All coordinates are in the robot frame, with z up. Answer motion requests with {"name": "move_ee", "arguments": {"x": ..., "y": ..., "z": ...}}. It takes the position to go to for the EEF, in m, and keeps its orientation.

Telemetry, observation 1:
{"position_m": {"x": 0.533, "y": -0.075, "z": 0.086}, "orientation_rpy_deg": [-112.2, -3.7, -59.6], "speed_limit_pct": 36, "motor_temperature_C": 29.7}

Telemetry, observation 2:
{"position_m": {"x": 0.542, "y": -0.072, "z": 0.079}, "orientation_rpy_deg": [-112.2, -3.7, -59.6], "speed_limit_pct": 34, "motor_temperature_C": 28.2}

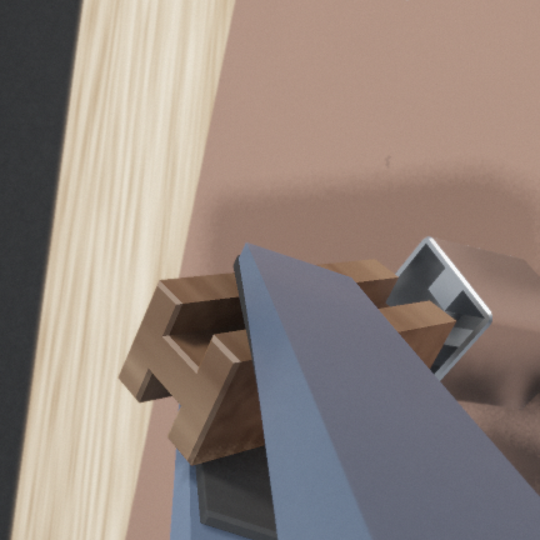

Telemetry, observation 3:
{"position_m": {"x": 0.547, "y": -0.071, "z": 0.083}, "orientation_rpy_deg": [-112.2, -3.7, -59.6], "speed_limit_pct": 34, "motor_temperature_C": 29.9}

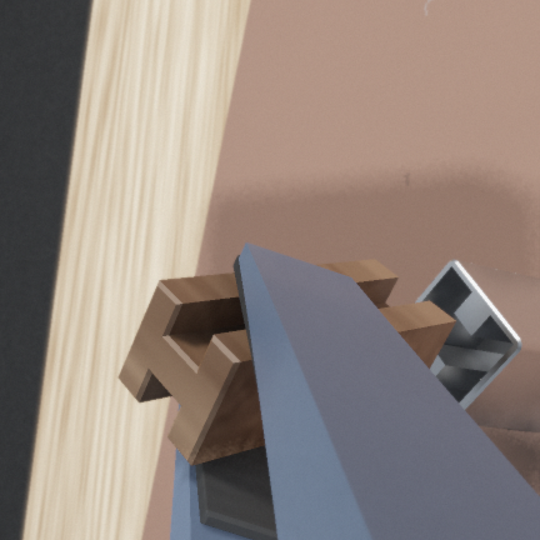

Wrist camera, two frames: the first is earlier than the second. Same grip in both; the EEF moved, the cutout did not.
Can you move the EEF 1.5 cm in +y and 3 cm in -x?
{"name": "move_ee", "arguments": {"x": 0.517, "y": -0.056, "z": 0.083}}
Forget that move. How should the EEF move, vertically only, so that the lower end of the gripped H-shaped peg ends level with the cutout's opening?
{"name": "move_ee", "arguments": {"x": 0.547, "y": -0.071, "z": 0.068}}
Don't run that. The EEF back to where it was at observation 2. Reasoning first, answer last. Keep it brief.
Now at {"x": 0.547, "y": -0.071, "z": 0.083}
Move by {"x": -0.005, "y": -0.001, "z": -0.004}
x: 0.547 - 0.005 = 0.542
y: -0.071 - 0.001 = -0.072
z: 0.083 - 0.004 = 0.079
=> {"name": "move_ee", "arguments": {"x": 0.542, "y": -0.072, "z": 0.079}}
